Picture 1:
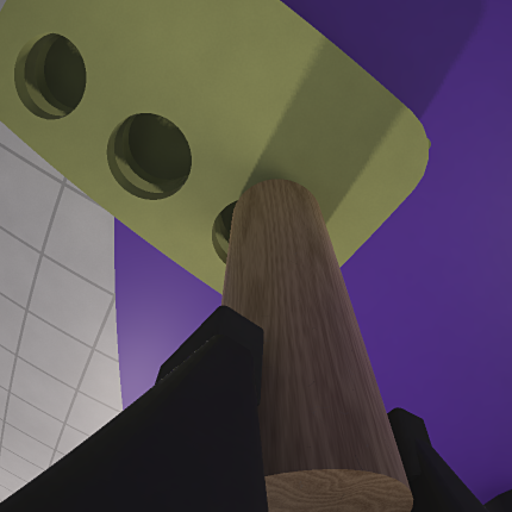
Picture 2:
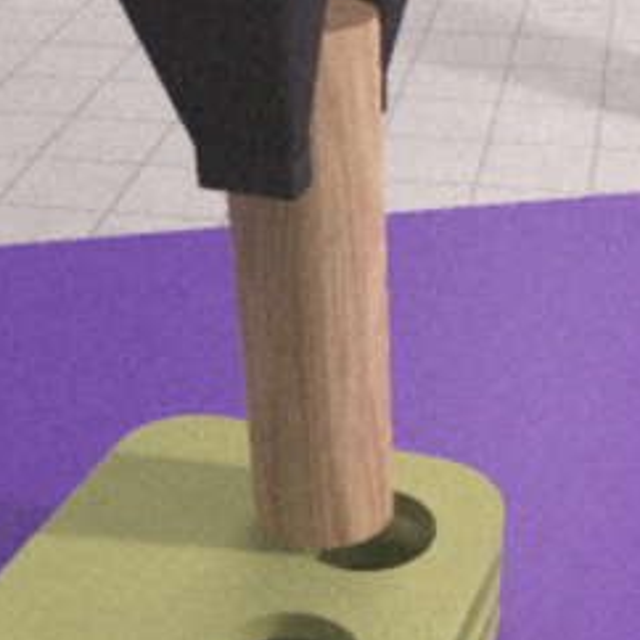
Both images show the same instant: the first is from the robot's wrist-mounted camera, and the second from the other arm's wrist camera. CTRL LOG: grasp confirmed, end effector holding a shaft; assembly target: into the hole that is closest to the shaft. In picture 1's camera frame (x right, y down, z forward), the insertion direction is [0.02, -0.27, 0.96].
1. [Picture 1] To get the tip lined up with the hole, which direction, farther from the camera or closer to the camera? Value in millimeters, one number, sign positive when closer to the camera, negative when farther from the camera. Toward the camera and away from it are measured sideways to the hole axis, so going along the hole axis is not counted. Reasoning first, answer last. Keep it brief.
Picture 1: tip at (277, 221), hole at (255, 238)
Picture 2: tip at (324, 510), hole at (366, 527)
Let g be the gap along the axis, d the offset away from picture 1's camera, and s the offset to the right in picture 1
s ≈ 7.0 mm
In picture 1 it looks -7.3 mm out along the axis: 0.45 g + 0.89 d - 0.04 s = -7.3
In picture 2 it looks 4.2 mm out along the axis: 0.8 g + 0.11 d + 0.59 s = 4.2
Solving: g = 1.3 mm, d = -8.5 mm
=> -8.5

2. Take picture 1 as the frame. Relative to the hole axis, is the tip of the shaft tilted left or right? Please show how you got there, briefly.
Tip at (277, 221)
50 mm back along its center line: (285, 303)
If it were straight, that would be at (270, 302)
The difference has a component of 14.2 px right
At about 4.0 px/mm, that's 14.2 / 4.0 = 3.6 mm
Its tail end leans asin(3.6 / 50) = 4° that way, so its tip points left
=> Left
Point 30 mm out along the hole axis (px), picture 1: (247, 282)
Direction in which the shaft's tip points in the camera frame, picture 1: [-0.05, -0.27, 0.96]
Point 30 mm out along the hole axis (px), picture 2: (364, 416)
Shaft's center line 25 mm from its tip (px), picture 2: (318, 414)
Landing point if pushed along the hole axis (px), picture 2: (324, 514)
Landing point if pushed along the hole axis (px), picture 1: (277, 219)
